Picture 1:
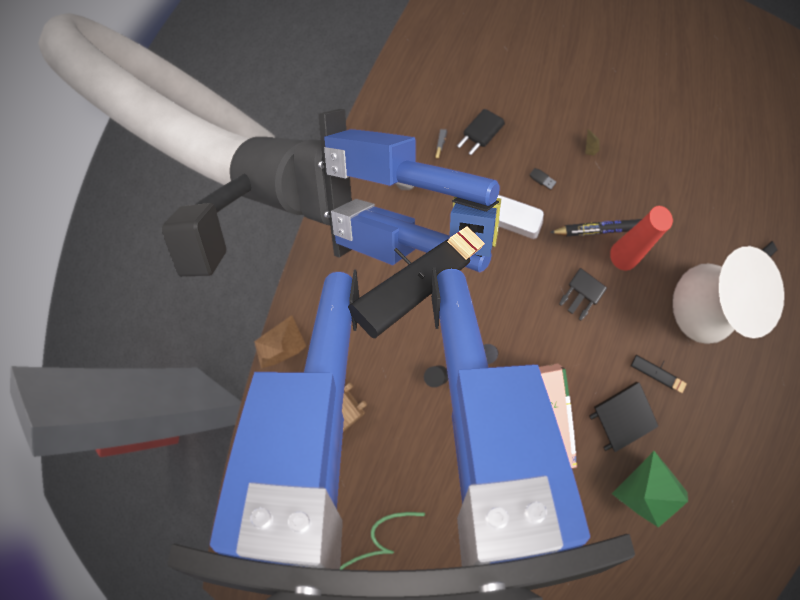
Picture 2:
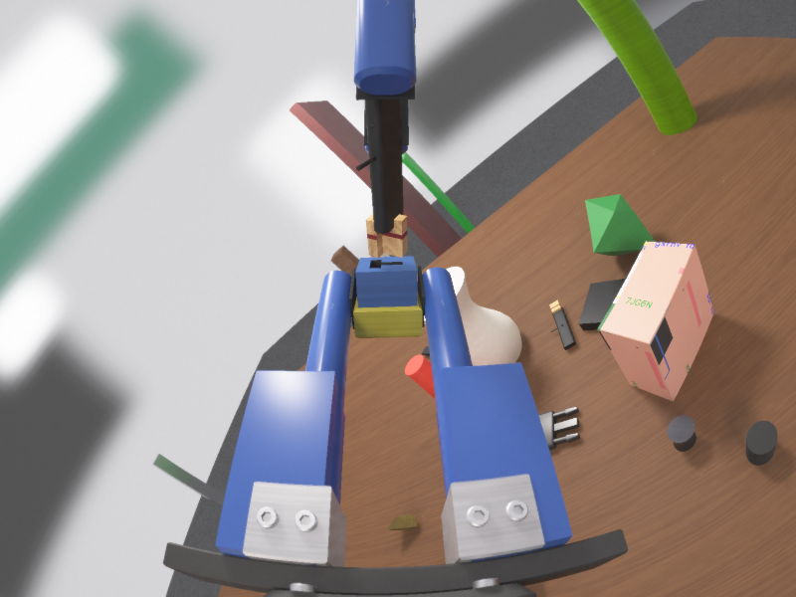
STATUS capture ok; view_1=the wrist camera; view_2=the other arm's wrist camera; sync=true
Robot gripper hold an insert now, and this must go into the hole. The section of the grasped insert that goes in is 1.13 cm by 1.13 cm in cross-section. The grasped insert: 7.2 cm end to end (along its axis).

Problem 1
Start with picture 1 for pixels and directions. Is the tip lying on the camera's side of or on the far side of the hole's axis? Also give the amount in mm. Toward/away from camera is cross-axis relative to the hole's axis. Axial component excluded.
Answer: 1.5 mm to the far side
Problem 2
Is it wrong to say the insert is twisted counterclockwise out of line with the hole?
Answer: Yes
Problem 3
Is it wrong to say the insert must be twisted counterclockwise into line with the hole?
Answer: No
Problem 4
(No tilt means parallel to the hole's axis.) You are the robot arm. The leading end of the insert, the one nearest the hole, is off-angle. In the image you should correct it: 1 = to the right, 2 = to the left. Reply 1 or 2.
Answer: 2
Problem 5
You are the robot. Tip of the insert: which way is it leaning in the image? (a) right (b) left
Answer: a
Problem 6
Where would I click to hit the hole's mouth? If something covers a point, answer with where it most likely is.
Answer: (470, 235)
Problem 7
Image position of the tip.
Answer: (470, 242)
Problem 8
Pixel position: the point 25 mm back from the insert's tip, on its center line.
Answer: (440, 264)
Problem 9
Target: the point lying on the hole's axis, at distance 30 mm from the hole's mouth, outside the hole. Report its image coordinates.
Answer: (459, 268)
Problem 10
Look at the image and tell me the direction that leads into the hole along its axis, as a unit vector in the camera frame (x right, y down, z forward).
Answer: [0.31, -0.58, 0.75]
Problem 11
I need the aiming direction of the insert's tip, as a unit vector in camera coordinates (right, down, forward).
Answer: [0.63, -0.47, 0.62]
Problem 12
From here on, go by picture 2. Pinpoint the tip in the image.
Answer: (390, 251)
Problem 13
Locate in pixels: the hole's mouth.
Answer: (386, 263)
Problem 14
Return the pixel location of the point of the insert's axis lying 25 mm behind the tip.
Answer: (387, 186)
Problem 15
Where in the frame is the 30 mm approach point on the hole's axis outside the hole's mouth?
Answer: (383, 178)
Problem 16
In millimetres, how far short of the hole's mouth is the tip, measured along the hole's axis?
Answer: 4.2 mm
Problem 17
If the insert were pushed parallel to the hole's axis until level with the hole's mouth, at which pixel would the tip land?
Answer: (391, 263)
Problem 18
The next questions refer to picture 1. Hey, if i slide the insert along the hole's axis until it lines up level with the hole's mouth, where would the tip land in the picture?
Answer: (471, 238)
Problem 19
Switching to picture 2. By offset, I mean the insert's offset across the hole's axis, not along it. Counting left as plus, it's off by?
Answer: -1.6 mm
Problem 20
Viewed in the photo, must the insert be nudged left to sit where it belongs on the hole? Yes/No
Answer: Yes
